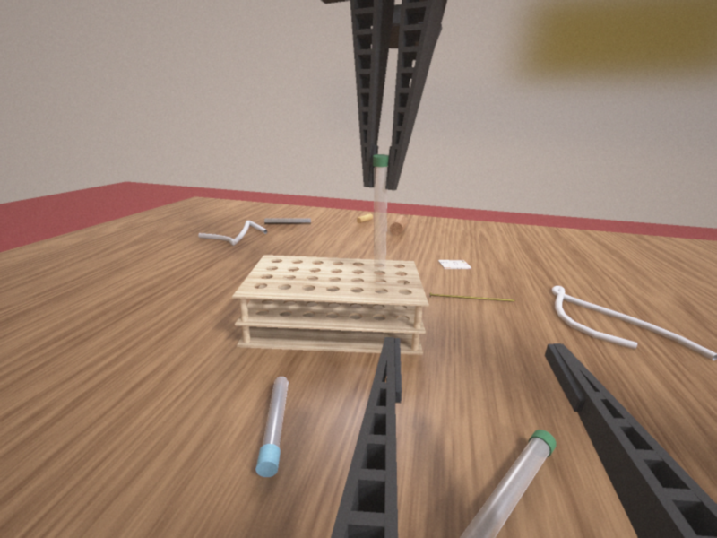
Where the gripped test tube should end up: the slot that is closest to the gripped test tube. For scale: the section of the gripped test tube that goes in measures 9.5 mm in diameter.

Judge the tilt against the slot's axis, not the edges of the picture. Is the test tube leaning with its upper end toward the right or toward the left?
Its upper end is leaning toward the left.
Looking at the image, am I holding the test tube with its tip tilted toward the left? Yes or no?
No
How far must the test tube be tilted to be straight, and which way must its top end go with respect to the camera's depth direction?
7 degrees, top end away from the camera
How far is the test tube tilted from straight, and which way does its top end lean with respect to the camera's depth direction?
7 degrees, top end toward the camera
